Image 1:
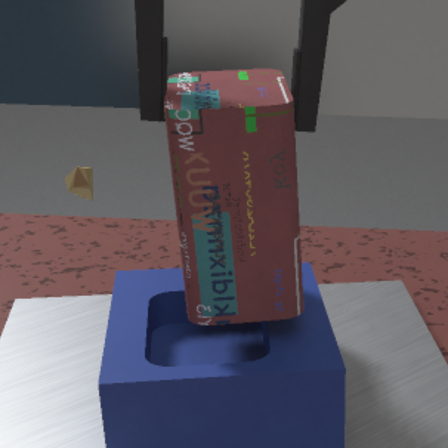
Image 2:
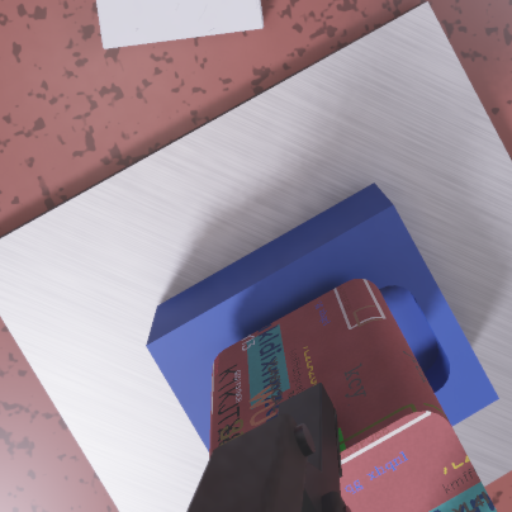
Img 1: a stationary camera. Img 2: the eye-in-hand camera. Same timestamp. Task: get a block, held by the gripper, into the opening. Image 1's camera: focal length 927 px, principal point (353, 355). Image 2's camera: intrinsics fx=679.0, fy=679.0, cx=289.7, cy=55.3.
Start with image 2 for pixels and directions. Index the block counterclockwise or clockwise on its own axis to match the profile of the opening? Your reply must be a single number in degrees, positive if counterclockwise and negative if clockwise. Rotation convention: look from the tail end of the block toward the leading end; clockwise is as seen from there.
1
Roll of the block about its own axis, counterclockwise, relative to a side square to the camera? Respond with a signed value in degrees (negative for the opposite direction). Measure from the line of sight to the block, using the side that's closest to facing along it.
14
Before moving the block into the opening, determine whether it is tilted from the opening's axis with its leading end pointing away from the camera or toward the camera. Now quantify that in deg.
toward, 2°
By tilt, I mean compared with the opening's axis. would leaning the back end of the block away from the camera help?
no
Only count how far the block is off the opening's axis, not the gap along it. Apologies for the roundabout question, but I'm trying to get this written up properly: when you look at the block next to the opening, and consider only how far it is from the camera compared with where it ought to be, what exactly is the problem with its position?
It's too close to the camera
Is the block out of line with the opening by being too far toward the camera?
Yes
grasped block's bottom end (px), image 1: (243, 287)
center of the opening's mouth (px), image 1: (206, 323)
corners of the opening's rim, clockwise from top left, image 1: (149, 292), (258, 286), (272, 360), (143, 368)
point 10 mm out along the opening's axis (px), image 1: (204, 297)
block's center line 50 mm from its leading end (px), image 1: (232, 146)
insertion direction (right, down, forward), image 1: [-0.02, 0.89, 0.46]
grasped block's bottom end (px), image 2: (314, 365)
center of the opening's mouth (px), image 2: (352, 373)
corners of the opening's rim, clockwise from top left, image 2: (241, 368), (402, 275), (459, 378), (301, 471)
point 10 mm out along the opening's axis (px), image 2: (357, 389)
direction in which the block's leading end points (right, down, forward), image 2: [-0.10, -0.08, 0.99]
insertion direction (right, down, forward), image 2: [-0.08, -0.05, 1.00]
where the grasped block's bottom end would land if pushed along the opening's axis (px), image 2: (311, 351)
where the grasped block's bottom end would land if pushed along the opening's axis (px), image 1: (244, 312)
